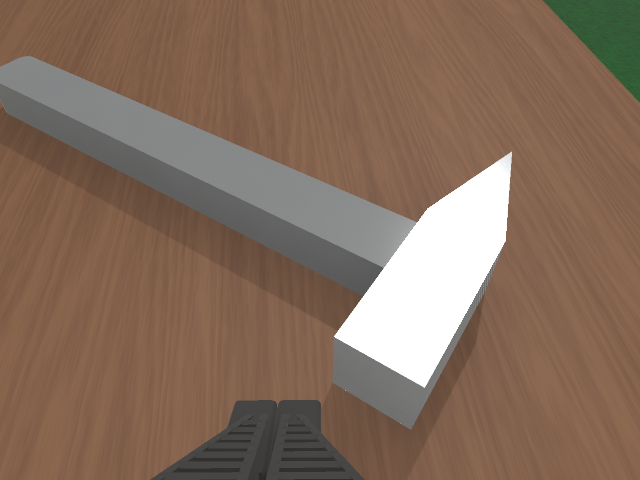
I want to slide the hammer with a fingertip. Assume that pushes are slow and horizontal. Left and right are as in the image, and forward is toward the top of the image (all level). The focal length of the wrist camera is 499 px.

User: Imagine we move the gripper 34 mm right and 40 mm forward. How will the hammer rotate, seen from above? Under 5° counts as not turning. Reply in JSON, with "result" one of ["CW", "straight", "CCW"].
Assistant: {"result": "CCW"}

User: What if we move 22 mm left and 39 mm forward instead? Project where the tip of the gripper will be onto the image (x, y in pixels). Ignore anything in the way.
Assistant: (207, 280)

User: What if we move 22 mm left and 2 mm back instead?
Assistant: (180, 423)
